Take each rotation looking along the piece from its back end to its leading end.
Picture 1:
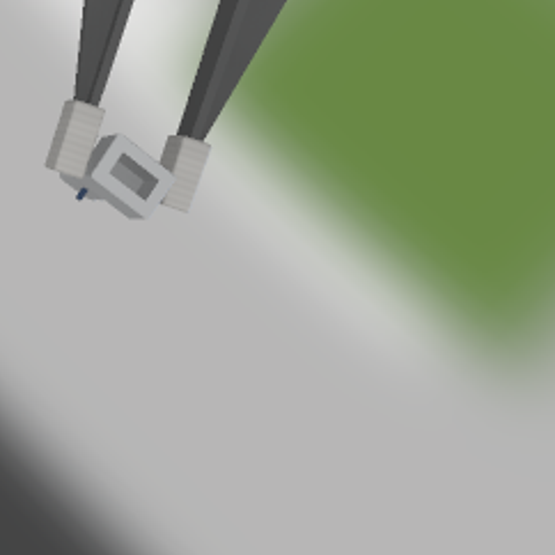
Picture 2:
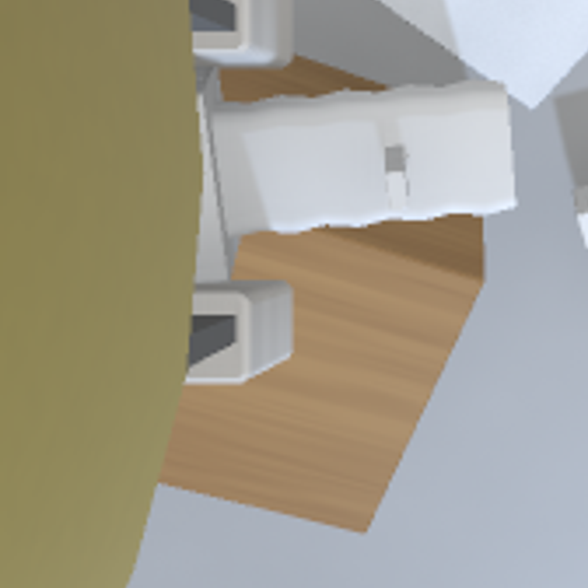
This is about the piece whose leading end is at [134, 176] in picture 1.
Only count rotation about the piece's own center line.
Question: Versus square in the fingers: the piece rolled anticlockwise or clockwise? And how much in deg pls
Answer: Anticlockwise, 18°
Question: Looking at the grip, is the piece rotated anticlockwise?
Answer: Yes
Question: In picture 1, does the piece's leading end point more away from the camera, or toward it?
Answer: Toward
